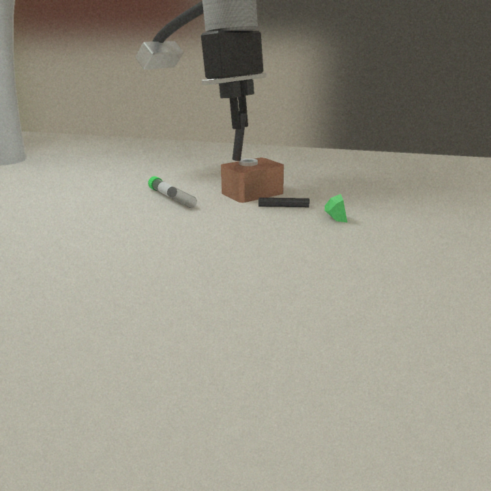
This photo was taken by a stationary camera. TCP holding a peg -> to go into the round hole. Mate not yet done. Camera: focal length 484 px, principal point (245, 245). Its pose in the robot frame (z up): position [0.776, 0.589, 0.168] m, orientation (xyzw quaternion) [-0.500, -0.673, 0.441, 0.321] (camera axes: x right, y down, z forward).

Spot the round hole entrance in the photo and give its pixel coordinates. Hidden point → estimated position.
(248, 160)

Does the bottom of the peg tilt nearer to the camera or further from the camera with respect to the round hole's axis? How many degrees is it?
Further, 6°

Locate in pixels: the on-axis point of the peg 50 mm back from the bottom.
(240, 124)

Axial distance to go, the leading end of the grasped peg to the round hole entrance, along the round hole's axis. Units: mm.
2.8 mm

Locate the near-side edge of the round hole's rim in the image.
(248, 162)

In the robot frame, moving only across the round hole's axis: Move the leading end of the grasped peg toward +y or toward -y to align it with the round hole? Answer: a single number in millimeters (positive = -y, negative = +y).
-15.0

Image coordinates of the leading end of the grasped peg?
(236, 159)

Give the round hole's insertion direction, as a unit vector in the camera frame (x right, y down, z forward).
[0.01, 0.91, 0.41]

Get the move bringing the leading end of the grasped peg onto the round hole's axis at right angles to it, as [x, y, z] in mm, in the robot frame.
[-8.2, 15.0, 0.0]

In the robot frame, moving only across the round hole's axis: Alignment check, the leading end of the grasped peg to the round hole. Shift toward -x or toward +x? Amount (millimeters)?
Hard to tell from this view: probably between 16.0 mm -x and 0.0 mm. A closer look or another angle would help.

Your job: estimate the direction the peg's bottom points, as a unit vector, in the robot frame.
[-0.06, -0.15, -0.99]

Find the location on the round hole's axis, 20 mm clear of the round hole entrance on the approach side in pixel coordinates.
(248, 146)

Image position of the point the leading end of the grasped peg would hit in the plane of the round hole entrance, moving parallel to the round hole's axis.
(236, 161)

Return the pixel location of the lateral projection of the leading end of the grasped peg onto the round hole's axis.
(248, 158)

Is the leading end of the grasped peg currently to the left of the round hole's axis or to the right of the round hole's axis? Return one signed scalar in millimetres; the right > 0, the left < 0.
-16.8

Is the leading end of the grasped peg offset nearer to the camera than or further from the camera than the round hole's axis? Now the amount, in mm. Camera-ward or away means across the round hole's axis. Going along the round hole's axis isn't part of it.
Hard to tell from this view: somewhere between 13.0 mm nearer and 11.0 mm further. I'd look again from closer, or from another side.

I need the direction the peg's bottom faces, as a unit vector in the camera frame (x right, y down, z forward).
[-0.12, 0.86, 0.49]

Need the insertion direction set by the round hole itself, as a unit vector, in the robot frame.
[0.00, 0.00, -1.00]
